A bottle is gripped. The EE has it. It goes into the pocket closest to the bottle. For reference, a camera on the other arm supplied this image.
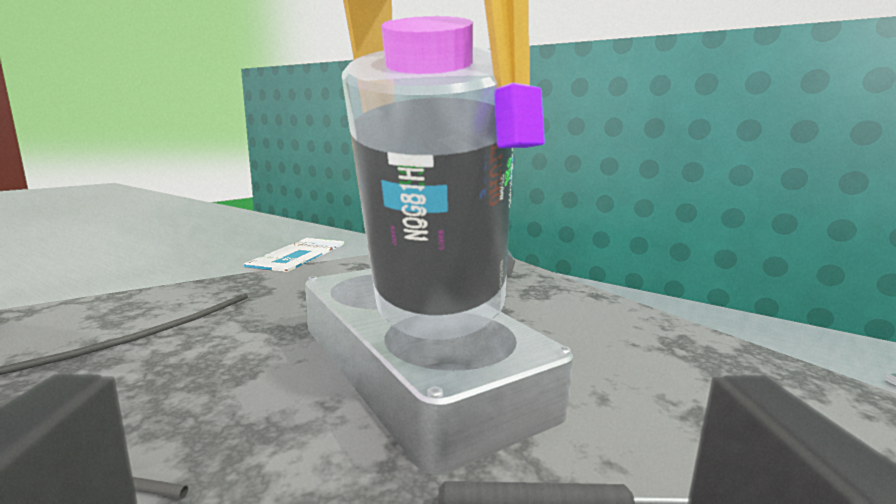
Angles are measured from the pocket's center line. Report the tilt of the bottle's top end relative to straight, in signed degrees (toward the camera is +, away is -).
+20°
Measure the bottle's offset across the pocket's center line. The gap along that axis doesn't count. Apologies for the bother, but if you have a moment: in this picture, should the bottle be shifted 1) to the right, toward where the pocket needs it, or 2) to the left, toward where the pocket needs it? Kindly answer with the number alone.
1
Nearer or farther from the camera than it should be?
farther
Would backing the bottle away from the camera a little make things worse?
Yes
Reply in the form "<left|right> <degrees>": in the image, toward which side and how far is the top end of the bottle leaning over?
left 3
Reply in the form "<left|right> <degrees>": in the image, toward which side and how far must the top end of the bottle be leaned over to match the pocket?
right 3
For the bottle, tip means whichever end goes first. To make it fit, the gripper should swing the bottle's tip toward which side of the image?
Left
